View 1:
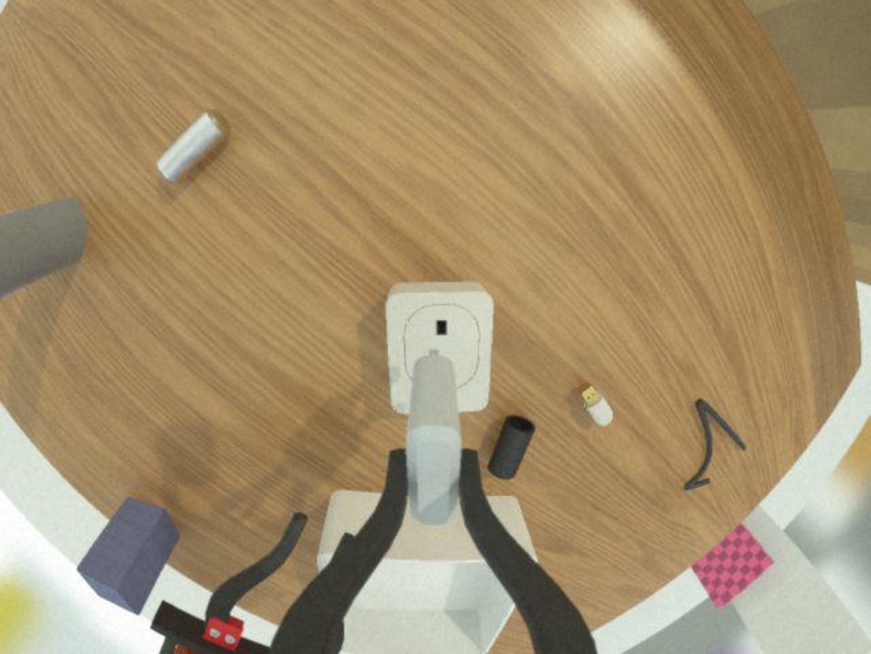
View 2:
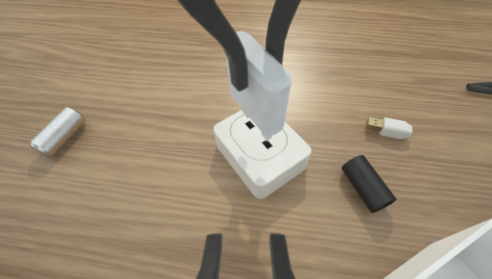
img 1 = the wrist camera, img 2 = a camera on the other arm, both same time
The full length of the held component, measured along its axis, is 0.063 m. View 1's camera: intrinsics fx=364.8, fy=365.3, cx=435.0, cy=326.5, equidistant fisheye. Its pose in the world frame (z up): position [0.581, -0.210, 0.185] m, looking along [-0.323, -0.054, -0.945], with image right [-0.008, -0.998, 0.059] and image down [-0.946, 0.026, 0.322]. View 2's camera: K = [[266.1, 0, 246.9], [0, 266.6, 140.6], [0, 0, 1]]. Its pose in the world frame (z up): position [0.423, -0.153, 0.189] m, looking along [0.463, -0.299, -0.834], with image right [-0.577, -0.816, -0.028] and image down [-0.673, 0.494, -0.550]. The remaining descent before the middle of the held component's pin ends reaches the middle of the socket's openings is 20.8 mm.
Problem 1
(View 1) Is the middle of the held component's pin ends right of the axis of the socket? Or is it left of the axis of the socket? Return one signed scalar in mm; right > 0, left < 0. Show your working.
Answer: Tip at (433, 378), socket at (441, 349)
Gap along the axis ≈ 20.8 mm
Pushed straight in, it lands at (431, 358)
Its miss has a component of 11.9 px left
Scale that way ≈ 2.08 px/mm
Offset = 11.9 / 2.08 = 5.7 mm
=> -5.7
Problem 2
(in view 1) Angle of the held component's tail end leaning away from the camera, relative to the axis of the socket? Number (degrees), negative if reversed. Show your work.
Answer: If it were straight, the held component would be seen about 27° from end-on
It's seen about 31° from end-on
Its tail end leans 31 - 27 = 4° farther from the camera, so its tip points closer to the camera
=> 4
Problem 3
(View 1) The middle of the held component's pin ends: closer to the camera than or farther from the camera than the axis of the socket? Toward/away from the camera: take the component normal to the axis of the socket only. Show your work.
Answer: View 1: tip at (433, 378), socket at (441, 349)
View 2: tip at (256, 125), socket at (258, 134)
Let g be the gap along the axis, d the offset away from view 1's camera, and s the offset to the right in view 1
s ≈ -5.7 mm
In view 1 it looks 11.5 mm out along the axis: 0.39 g + 0.92 d + 0.04 s = 11.5
In view 2 it looks 6.3 mm out along the axis: 0.57 g - 0.58 d + 0.58 s = 6.3
Solving: g = 20.8 mm, d = 3.9 mm
=> Farther
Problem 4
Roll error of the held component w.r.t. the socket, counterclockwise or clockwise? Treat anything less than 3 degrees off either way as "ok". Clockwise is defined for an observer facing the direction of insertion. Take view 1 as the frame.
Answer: ok
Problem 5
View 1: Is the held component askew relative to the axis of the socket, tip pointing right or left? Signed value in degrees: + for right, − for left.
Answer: 4
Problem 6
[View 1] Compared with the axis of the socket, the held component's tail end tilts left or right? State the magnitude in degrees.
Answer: Left, 4 degrees
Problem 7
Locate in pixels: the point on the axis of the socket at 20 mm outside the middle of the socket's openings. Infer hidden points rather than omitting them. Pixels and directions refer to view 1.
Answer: (445, 367)
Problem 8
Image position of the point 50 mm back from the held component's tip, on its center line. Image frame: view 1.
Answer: (433, 459)
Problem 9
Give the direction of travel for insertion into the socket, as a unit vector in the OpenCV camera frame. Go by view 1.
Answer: [-0.06, -0.32, 0.94]
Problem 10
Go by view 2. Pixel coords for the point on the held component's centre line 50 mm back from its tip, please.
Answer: (256, 73)
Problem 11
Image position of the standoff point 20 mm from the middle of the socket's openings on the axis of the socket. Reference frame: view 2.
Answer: (258, 117)
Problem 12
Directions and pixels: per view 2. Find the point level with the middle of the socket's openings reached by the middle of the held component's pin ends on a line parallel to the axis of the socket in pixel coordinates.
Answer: (256, 141)
